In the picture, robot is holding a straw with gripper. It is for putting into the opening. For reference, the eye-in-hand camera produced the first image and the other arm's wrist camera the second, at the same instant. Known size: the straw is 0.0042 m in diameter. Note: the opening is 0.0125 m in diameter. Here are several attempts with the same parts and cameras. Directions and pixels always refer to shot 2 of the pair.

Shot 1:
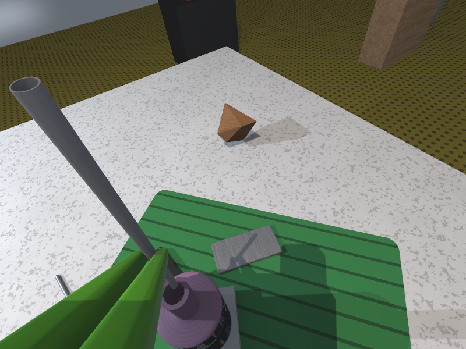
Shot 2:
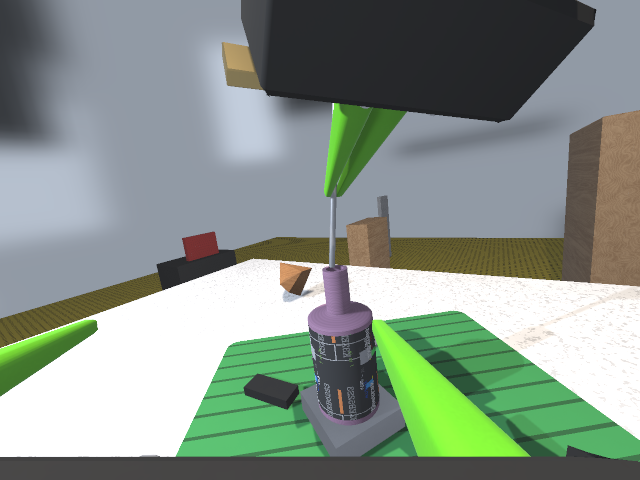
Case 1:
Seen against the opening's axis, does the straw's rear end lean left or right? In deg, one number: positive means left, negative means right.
-7
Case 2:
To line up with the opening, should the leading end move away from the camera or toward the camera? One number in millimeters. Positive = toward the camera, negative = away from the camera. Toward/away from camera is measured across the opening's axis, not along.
3.8

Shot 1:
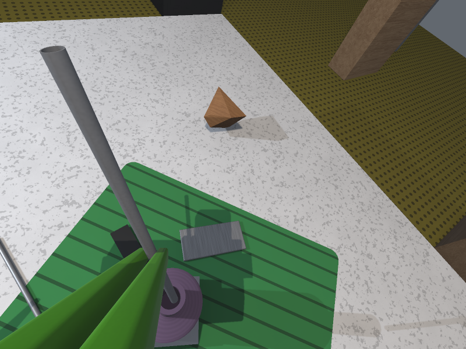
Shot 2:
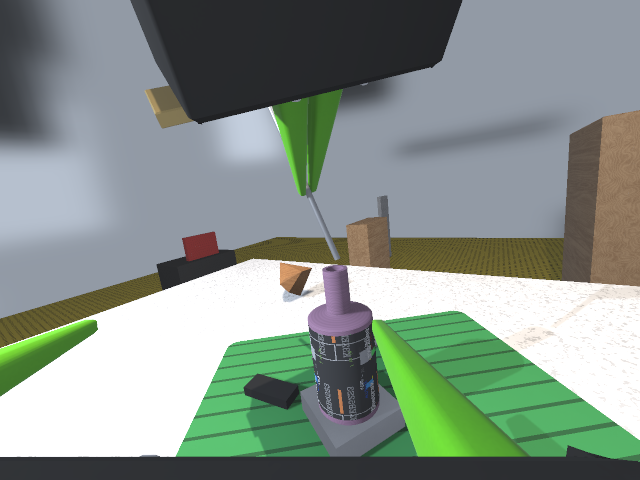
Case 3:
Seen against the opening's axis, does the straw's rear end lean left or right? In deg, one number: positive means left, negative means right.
18
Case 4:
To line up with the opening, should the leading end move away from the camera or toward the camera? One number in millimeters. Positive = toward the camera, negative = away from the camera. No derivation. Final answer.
-0.3

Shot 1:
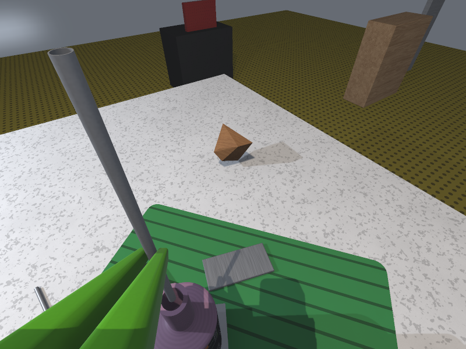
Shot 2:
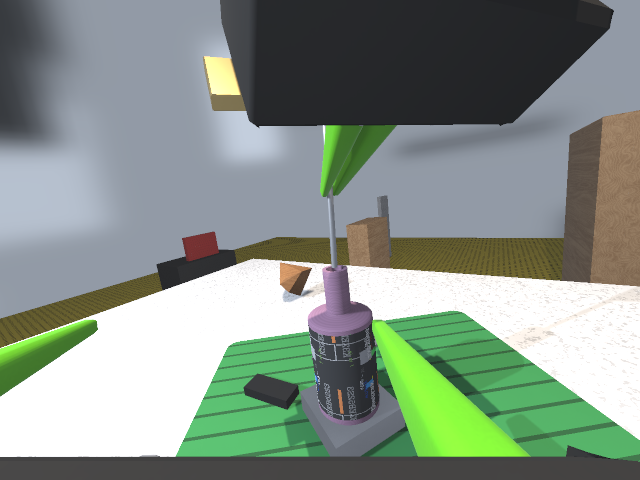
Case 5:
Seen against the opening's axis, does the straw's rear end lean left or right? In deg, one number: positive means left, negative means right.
-2
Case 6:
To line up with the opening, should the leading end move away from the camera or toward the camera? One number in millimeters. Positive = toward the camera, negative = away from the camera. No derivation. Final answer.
0.1

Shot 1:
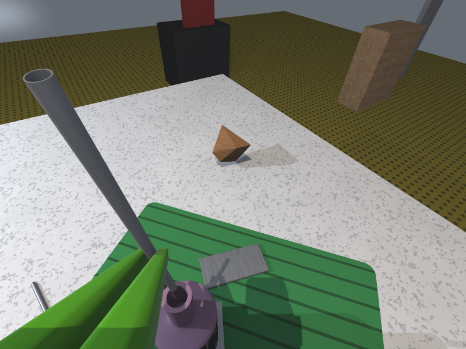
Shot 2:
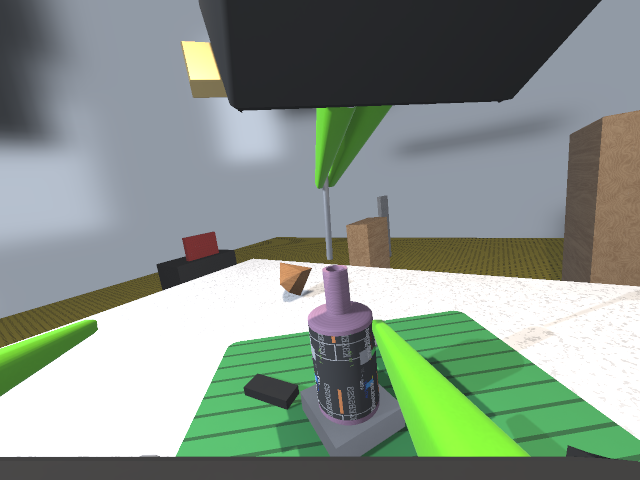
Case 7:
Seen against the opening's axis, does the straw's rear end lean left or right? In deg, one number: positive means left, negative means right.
-3
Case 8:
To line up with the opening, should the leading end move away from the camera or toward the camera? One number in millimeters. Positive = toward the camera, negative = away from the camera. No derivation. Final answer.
1.6
